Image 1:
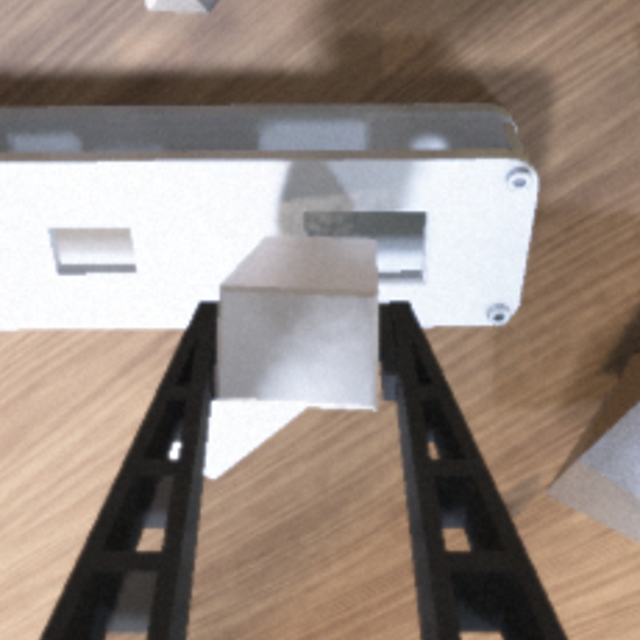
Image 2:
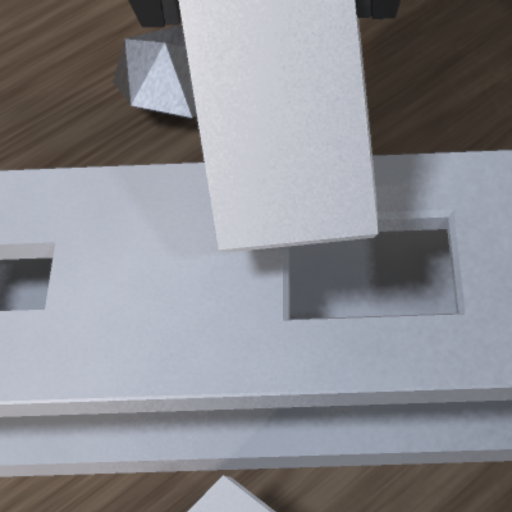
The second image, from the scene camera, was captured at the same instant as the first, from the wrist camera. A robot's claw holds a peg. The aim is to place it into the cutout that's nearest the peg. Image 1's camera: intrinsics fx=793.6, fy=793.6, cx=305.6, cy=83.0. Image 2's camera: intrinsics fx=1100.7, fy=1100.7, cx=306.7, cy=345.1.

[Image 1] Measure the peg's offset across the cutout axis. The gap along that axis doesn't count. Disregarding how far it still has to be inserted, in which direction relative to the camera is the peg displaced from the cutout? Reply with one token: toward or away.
toward

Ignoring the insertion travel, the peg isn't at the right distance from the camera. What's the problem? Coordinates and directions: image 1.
It's too close to the camera.

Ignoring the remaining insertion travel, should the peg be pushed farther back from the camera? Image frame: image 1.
Yes.

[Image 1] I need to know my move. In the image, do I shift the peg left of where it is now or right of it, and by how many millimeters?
Right of it, 12.1 mm

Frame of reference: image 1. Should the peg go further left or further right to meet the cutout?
right

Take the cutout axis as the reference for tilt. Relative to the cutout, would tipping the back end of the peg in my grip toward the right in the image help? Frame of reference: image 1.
Yes

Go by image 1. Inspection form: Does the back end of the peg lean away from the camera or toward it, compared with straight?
The back end leans 32° toward the camera.

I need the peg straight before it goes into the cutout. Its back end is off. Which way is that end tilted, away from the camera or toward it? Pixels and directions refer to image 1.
Toward the camera.

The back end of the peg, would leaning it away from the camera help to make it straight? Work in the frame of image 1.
Yes
